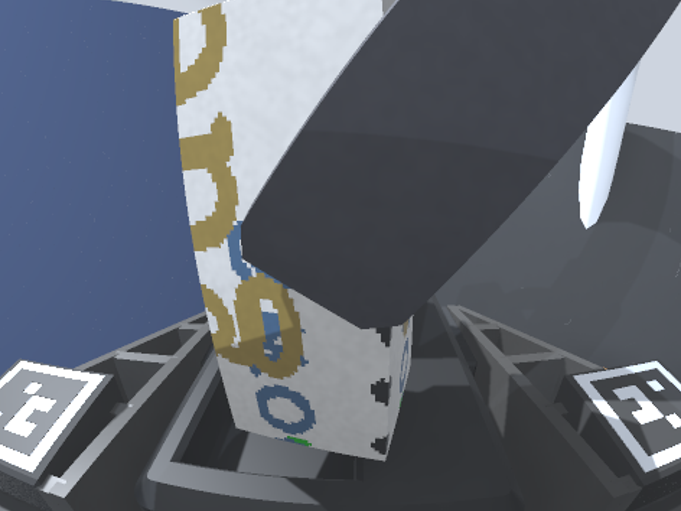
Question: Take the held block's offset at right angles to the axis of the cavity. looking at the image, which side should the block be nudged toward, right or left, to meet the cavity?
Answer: left
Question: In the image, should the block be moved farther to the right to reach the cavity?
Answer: No
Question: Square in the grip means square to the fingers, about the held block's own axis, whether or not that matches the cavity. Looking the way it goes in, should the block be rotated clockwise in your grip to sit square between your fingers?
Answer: No
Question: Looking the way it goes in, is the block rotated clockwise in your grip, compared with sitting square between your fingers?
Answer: Yes
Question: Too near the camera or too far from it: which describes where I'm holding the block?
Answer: Too near the camera.
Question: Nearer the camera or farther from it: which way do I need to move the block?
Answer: Farther from it.
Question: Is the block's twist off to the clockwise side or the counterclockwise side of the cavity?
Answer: clockwise
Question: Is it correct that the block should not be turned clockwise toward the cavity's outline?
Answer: Yes
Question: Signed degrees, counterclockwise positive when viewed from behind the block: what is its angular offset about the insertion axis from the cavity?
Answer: -15
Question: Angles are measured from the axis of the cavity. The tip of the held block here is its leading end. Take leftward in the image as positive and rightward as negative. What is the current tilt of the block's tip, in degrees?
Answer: -3°
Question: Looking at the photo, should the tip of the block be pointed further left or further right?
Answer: It should be pointed further left.
